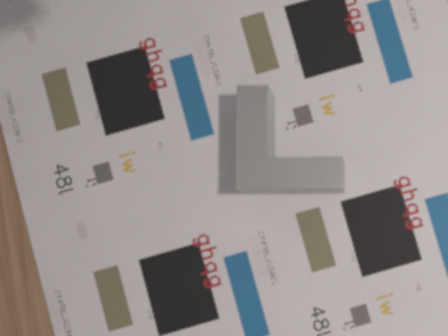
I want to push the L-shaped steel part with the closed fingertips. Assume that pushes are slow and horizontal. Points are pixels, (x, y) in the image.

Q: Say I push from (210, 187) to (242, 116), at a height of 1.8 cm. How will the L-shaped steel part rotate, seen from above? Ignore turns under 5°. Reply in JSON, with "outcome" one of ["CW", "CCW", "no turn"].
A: {"outcome": "CW"}

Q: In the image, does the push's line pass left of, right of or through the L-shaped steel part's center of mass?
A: Left of it

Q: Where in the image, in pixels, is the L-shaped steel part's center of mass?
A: (277, 155)
